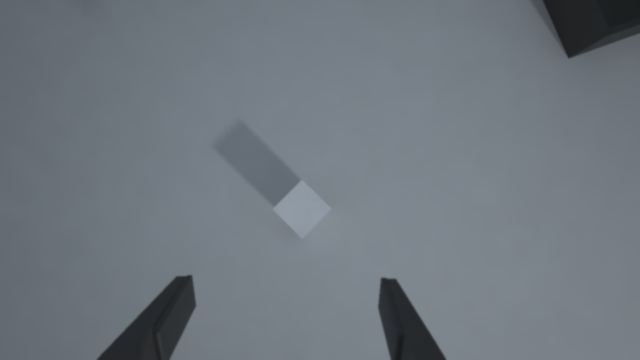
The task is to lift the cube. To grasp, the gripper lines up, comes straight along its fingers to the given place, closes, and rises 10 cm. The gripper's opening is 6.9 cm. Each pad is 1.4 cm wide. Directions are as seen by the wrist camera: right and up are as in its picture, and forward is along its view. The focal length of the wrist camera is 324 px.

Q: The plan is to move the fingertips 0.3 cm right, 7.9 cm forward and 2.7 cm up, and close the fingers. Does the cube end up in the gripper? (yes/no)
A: yes

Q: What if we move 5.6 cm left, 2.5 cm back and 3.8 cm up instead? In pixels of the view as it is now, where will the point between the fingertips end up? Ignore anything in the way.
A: (90, 193)

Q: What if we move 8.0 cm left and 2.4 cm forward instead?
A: (115, 272)

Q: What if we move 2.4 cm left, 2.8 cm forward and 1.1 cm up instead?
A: (241, 247)

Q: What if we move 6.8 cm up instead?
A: (287, 109)

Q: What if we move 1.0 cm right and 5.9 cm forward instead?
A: (315, 254)

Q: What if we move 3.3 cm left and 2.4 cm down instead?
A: (200, 355)

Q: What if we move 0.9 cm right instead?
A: (310, 291)

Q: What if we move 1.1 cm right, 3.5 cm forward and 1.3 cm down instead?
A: (317, 292)
